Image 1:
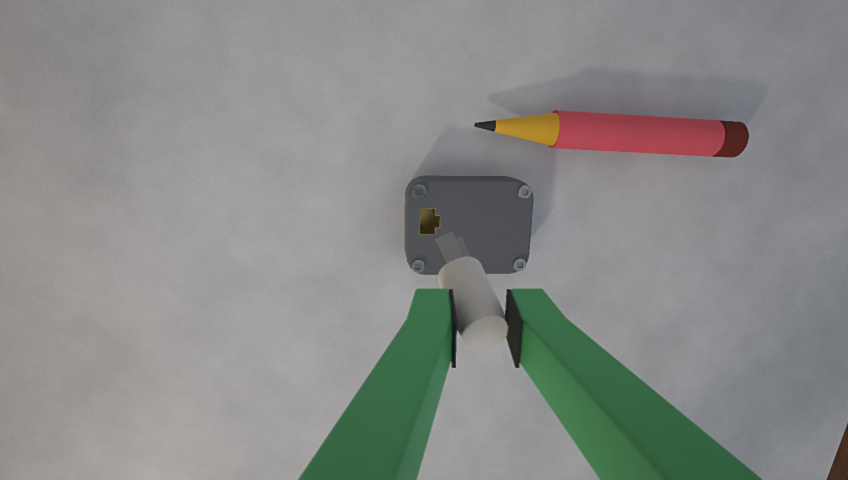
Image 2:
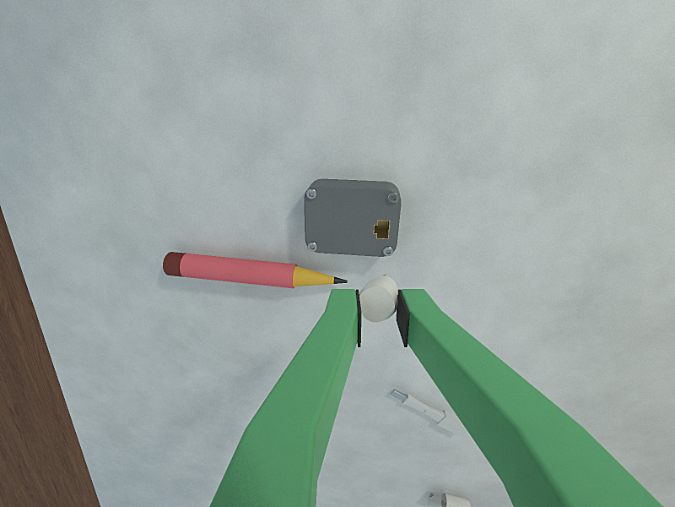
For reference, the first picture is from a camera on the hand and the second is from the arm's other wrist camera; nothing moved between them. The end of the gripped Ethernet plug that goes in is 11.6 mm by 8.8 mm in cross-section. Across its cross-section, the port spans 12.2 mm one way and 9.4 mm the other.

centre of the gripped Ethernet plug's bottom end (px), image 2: [384, 287]
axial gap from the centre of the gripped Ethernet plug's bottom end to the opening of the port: 64.4 mm
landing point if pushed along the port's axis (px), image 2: [382, 236]

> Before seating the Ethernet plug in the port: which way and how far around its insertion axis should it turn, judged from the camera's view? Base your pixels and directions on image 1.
clockwise 27°

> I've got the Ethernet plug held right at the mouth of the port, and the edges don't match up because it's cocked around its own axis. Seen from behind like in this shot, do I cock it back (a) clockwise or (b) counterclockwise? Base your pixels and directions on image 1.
a
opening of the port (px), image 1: [427, 221]

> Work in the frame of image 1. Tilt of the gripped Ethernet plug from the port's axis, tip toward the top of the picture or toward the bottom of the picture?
up

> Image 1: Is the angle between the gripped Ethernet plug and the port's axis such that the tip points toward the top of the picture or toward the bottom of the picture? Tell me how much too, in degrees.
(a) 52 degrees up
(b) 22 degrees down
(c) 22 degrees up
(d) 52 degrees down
c
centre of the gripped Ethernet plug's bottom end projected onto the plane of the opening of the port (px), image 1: [427, 212]
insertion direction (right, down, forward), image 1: [-0.11, -0.24, 0.96]

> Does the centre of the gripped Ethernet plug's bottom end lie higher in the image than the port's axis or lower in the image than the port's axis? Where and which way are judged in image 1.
higher

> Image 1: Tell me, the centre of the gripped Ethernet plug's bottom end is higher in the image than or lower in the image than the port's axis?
higher
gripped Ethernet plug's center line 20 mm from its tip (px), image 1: [464, 284]
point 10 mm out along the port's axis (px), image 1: [430, 225]
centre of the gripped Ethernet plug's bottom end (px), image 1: [448, 246]
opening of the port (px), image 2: [383, 229]

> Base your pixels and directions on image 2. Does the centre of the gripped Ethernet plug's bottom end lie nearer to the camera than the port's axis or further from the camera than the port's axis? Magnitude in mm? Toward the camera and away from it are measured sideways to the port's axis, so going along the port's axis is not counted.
4.4 mm further

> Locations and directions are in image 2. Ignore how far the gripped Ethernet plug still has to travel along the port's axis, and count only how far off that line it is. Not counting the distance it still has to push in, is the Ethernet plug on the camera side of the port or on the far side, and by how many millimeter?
On the far side, 4.4 mm.
